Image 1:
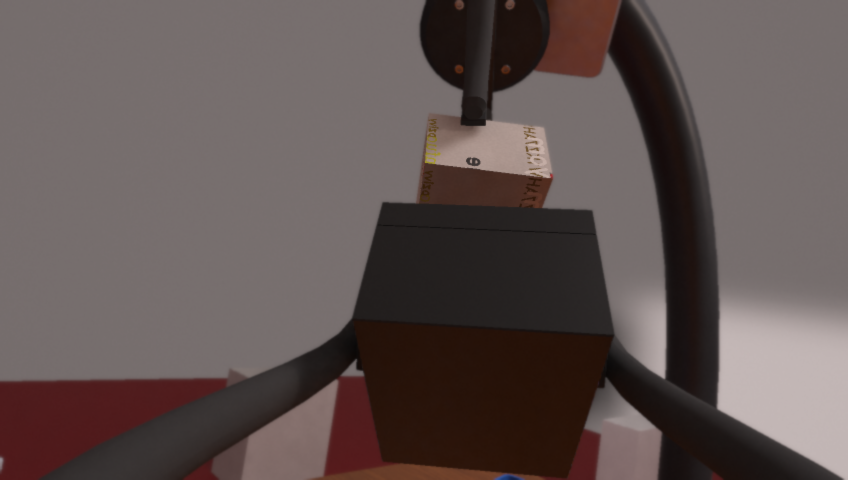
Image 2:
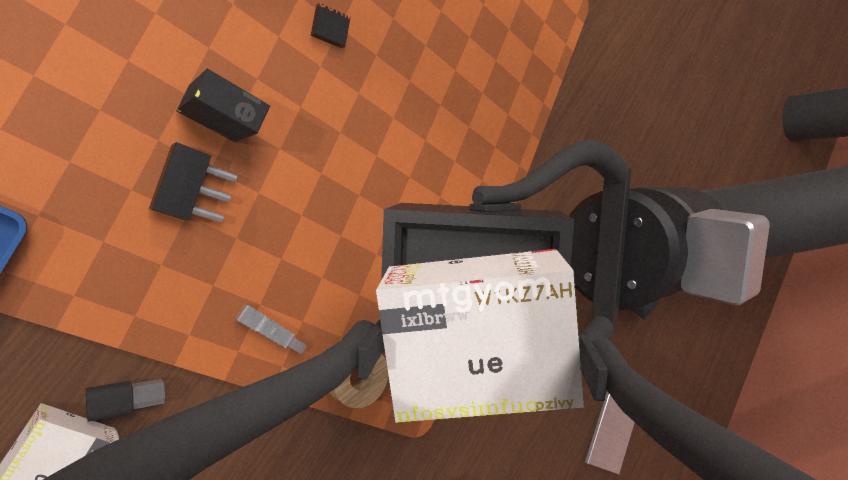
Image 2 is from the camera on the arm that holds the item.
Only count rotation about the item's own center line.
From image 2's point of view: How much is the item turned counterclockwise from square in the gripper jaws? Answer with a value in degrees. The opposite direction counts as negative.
9
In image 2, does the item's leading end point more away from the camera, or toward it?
Away
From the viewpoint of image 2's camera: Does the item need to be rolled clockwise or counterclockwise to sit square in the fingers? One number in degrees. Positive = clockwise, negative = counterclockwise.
9
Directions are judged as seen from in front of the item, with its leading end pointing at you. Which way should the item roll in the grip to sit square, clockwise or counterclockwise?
Counterclockwise
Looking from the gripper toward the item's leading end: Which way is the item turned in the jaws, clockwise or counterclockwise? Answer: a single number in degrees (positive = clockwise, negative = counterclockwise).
-9
